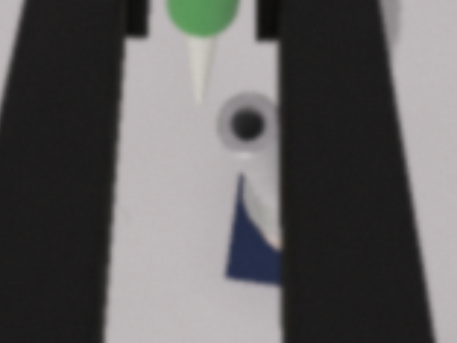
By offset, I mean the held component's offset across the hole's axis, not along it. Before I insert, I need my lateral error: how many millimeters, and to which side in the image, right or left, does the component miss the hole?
3.9 mm, left
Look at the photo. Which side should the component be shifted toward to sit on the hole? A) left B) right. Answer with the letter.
B
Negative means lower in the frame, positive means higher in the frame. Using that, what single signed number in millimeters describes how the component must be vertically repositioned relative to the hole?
+2.2 mm
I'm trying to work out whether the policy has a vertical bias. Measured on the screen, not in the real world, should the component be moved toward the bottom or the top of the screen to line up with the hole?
Top
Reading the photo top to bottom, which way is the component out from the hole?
Toward the bottom
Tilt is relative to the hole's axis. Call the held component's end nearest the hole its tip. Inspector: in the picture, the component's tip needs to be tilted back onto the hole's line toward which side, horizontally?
Right
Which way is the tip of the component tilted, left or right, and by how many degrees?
Left, 10 degrees
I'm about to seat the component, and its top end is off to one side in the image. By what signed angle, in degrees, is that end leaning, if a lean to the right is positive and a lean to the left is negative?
10°
